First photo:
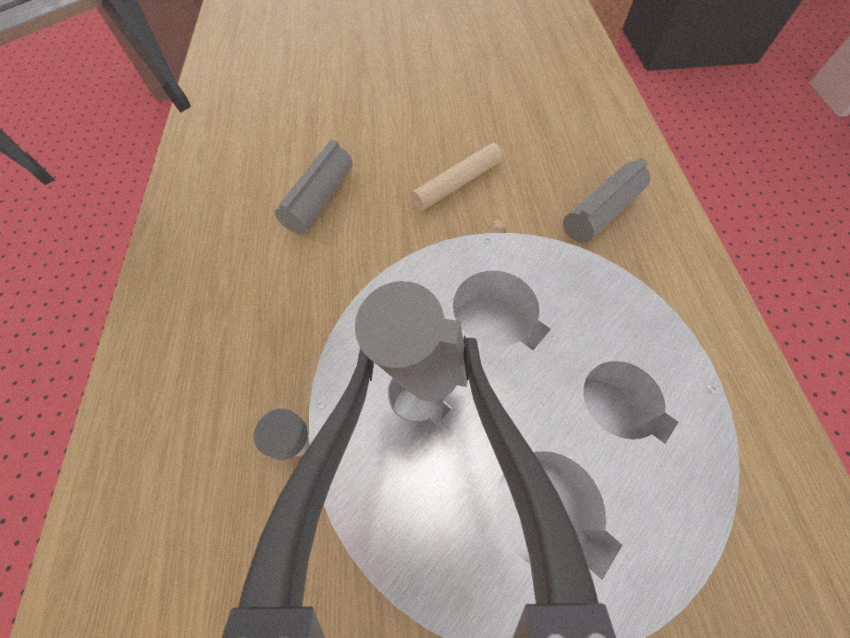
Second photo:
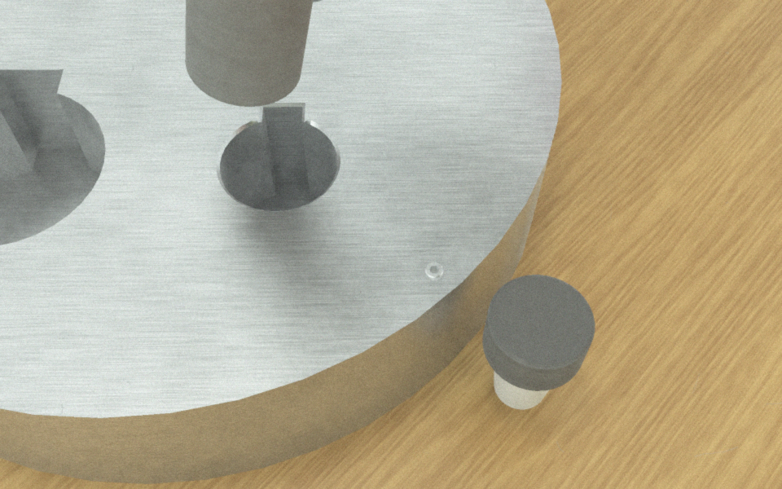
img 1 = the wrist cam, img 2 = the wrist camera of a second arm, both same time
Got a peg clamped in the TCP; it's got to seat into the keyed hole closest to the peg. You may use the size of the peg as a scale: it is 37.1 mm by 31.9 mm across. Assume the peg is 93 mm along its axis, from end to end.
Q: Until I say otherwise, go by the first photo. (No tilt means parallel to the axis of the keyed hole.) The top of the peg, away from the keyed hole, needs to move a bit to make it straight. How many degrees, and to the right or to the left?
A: 8° to the right

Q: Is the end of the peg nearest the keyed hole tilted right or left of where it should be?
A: right

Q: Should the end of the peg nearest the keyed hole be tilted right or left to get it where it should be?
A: left

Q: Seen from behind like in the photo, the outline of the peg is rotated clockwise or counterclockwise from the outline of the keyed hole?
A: counterclockwise

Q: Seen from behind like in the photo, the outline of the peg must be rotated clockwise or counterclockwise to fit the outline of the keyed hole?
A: clockwise

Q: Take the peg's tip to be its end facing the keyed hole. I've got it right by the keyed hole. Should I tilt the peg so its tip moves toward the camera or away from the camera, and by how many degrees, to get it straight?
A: Tip toward the camera, 8°

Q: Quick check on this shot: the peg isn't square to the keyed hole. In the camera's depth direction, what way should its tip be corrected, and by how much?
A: Toward the camera, 8°

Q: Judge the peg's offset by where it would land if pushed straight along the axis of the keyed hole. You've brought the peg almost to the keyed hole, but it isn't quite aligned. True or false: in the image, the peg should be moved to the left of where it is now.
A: True

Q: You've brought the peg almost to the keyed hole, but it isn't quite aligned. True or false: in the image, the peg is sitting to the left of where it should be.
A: False
